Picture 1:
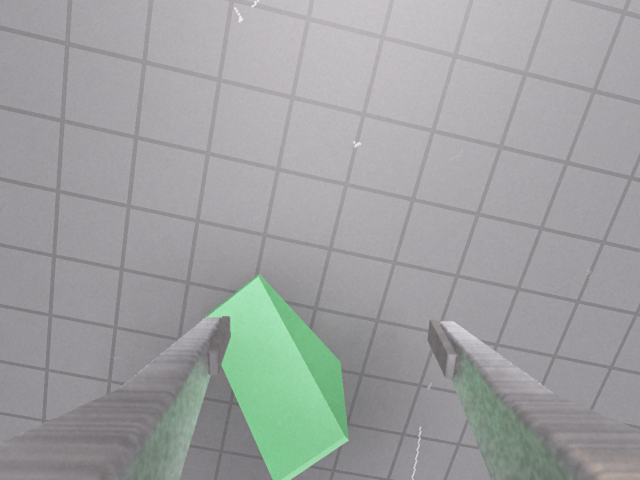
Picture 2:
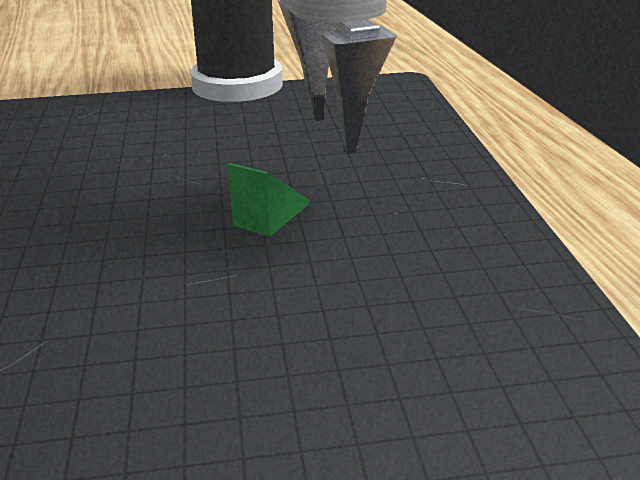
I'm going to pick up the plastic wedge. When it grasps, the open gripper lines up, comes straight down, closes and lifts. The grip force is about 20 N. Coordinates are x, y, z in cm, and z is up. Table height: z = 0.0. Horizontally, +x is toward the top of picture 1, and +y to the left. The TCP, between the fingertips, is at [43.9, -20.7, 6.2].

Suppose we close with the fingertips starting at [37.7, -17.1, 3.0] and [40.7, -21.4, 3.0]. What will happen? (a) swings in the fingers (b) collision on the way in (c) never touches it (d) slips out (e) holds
e
